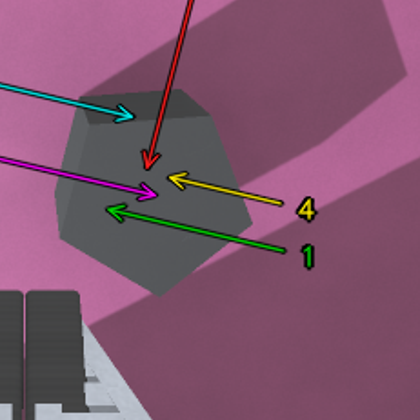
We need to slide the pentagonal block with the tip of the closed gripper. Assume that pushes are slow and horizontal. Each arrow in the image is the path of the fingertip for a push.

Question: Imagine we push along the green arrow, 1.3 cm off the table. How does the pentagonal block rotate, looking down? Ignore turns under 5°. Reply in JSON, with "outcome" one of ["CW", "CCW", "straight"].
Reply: {"outcome": "CW"}
